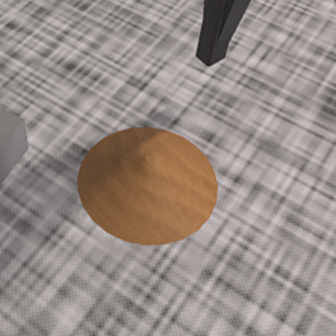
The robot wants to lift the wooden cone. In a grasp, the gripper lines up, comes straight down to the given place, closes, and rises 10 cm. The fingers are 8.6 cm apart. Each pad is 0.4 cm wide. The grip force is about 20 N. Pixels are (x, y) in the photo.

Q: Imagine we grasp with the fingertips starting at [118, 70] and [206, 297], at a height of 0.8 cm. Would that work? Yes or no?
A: No
